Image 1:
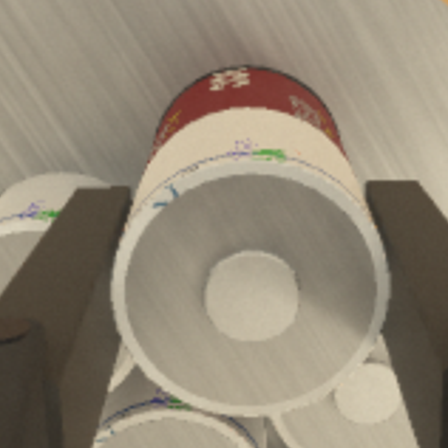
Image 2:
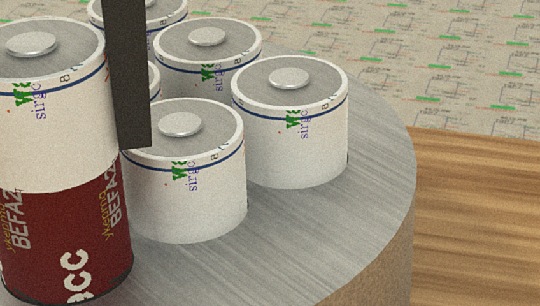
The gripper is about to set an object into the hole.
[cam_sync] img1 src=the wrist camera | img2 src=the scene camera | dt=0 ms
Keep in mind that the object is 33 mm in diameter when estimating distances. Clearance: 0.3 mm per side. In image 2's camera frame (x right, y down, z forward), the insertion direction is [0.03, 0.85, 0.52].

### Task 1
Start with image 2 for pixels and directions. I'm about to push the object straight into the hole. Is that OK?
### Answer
Yes. It's lined up and straight, so slide it straight in.
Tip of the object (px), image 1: (248, 160)
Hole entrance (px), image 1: (248, 158)
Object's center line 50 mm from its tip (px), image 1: (251, 261)
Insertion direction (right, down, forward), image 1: [-0.08, -0.28, 0.96]
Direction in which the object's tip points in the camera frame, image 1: [-0.08, -0.28, 0.96]
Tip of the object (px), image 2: (67, 263)
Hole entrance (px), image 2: (67, 264)
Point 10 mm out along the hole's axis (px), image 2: (62, 232)
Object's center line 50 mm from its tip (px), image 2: (39, 90)
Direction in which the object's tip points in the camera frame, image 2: [0.03, 0.85, 0.52]
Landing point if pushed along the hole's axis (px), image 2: (67, 264)
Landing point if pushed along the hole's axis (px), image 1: (248, 159)
